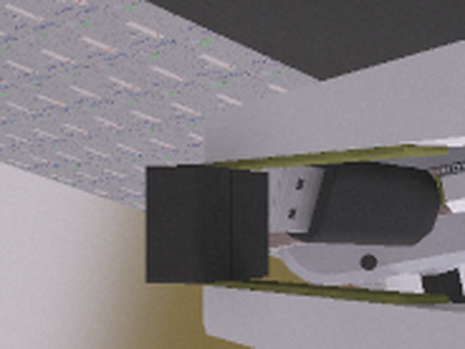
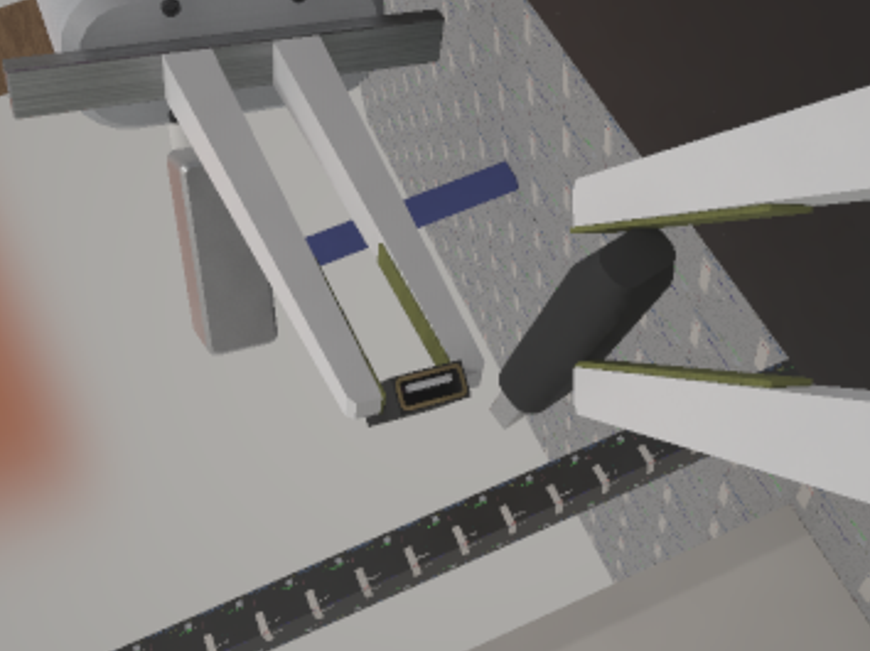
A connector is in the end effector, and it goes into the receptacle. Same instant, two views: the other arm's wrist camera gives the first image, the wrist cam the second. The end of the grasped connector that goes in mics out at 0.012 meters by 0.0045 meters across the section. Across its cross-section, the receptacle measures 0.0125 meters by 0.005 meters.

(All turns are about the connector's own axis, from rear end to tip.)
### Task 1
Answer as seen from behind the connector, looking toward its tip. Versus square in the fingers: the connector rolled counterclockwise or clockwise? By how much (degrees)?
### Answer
Counterclockwise, 31°
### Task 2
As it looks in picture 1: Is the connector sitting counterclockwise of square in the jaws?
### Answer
No
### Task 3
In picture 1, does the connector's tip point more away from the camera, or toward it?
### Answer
Toward
